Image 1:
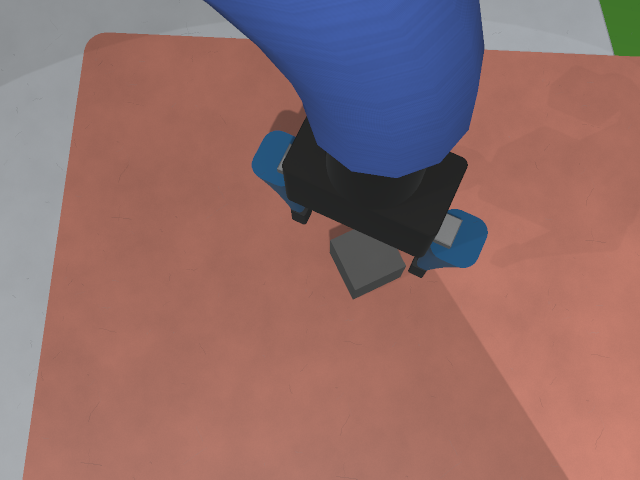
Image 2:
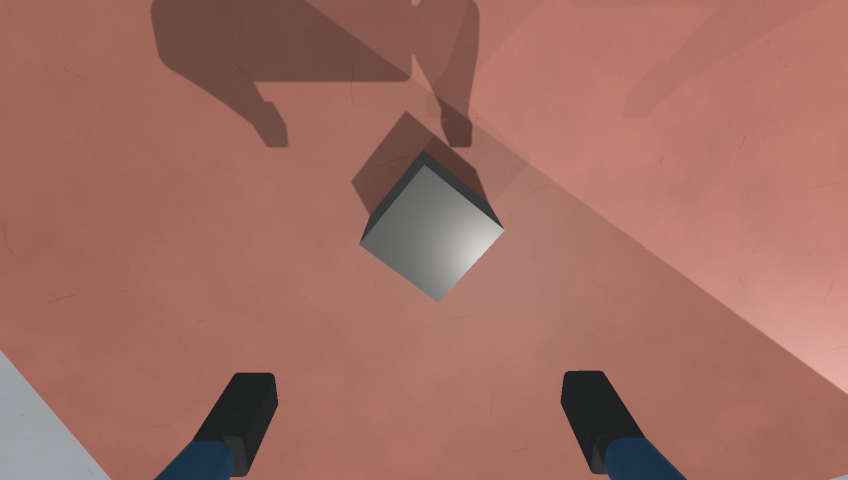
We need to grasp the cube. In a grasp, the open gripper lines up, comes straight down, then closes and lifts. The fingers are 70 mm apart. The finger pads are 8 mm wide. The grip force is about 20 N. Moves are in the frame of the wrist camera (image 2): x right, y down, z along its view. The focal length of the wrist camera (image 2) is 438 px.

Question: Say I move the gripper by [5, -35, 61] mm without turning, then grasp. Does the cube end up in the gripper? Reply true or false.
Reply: false
